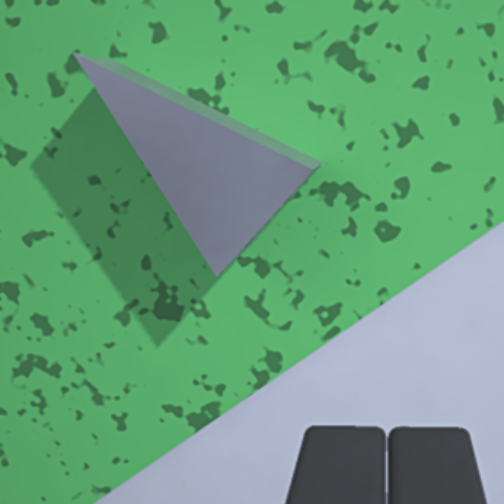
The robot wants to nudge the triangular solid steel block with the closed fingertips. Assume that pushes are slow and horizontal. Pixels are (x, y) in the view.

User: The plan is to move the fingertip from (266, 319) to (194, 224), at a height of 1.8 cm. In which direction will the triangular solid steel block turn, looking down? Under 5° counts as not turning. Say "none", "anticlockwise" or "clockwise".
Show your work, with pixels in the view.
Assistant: In the view, it goes mostly up.
The center of mass is at (216, 166).
The push's line passes left of the center of mass.
Pushing up, left of the center of mass, turns it clockwise.
Answer: clockwise
